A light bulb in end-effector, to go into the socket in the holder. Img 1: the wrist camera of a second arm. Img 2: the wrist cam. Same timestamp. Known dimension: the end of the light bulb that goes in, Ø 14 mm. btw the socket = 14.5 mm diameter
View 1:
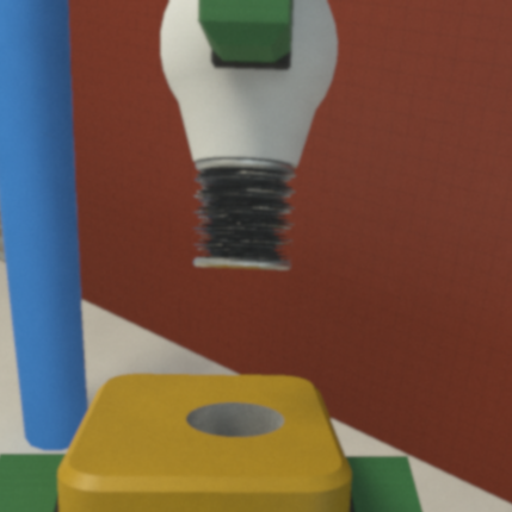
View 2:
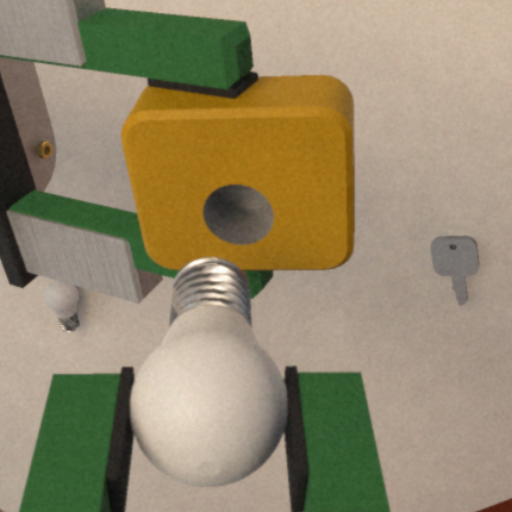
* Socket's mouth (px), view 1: (235, 418)
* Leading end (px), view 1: (242, 267)
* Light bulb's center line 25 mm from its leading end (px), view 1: (248, 80)
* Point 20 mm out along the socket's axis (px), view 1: (238, 286)
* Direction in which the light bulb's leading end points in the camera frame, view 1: [-0.04, 0.99, 0.12]
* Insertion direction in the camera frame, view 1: [-0.04, 0.96, 0.27]
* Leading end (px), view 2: (211, 286)
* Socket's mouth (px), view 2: (238, 215)
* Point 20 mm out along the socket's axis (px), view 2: (223, 274)
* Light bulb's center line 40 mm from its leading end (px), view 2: (208, 465)
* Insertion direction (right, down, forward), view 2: [0.09, -0.62, 0.78]
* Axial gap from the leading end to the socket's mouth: 22.9 mm
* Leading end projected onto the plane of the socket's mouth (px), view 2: (229, 217)
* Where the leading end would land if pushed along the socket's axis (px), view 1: (238, 423)

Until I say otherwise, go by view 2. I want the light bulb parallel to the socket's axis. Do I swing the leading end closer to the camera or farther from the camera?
Closer

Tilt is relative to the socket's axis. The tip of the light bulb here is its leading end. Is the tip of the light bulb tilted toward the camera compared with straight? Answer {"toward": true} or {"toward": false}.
{"toward": false}

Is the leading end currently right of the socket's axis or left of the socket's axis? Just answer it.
Left

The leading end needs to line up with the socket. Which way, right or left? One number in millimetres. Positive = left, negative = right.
-1.6

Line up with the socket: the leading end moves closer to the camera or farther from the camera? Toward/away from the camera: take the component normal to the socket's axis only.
Closer

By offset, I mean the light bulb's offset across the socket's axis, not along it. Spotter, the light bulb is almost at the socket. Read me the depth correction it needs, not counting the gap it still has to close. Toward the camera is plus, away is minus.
+0.9 mm

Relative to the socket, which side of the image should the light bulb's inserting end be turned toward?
Right

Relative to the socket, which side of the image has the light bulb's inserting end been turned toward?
Left
